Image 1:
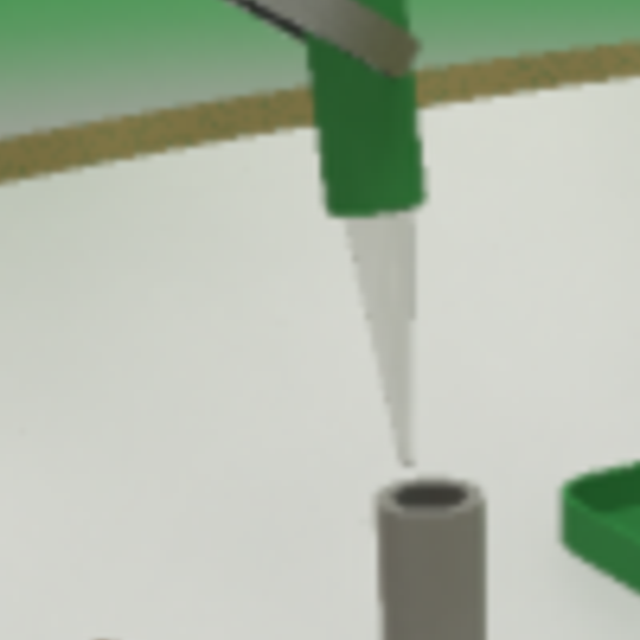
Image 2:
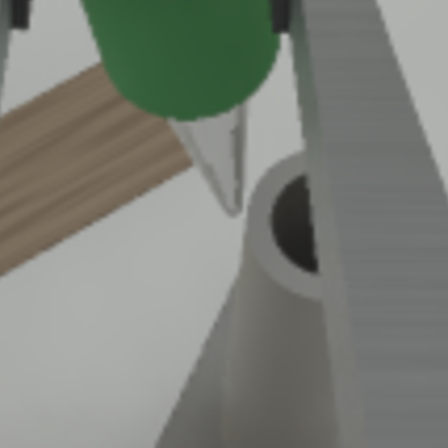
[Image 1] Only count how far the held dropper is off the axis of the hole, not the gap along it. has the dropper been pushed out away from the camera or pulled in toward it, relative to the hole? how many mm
pushed out away from the camera, 10.1 mm
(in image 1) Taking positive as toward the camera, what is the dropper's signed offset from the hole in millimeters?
-10.1 mm
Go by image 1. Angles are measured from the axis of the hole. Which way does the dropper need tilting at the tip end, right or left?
Left
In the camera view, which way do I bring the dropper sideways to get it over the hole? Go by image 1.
To the right
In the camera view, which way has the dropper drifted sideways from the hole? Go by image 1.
To the left
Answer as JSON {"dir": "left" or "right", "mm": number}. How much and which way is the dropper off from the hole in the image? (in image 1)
{"dir": "left", "mm": 3.6}
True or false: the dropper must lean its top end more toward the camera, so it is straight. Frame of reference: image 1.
True
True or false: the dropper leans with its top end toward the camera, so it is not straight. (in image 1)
False
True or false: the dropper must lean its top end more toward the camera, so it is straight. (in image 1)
True
